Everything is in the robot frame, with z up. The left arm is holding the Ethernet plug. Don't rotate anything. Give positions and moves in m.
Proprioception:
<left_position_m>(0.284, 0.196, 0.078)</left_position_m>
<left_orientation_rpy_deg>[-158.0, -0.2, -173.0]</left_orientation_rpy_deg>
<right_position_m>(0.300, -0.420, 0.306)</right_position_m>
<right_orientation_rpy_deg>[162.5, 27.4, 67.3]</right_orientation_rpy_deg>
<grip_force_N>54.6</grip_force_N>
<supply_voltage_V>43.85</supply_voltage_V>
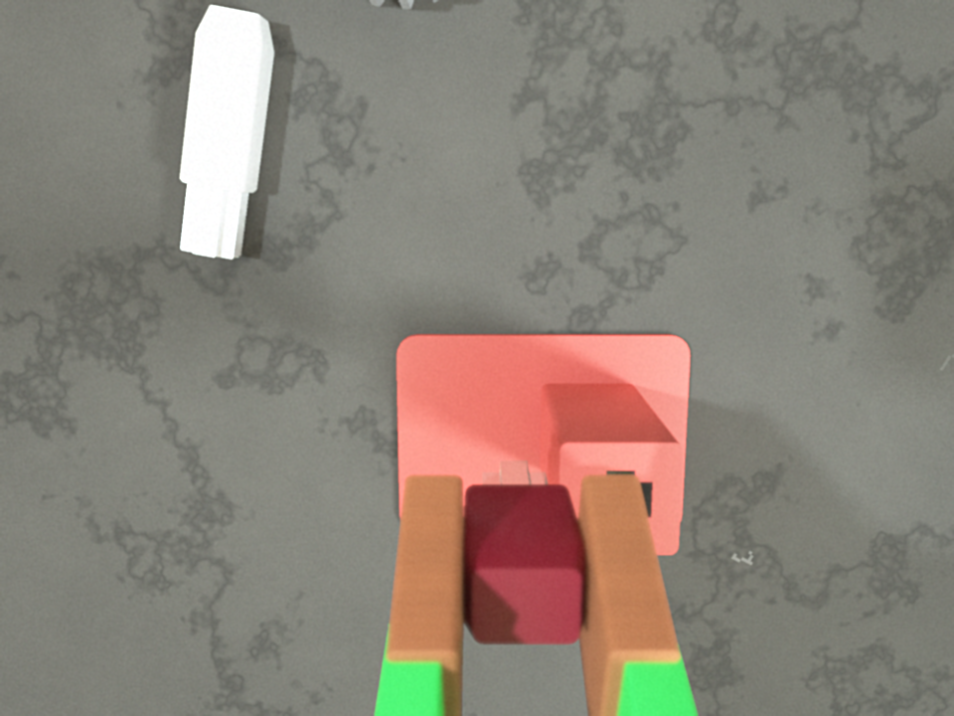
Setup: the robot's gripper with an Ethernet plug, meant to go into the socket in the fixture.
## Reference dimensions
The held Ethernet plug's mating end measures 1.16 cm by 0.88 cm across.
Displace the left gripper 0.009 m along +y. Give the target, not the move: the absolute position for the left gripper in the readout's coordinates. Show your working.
Now at (0.284, 0.196, 0.078)
Move by (0.000, 0.009, 0.000)
x: 0.284 + 0.000 = 0.284
y: 0.196 + 0.009 = 0.205
z: 0.078 + 0.000 = 0.078
Answer: (0.284, 0.205, 0.078)
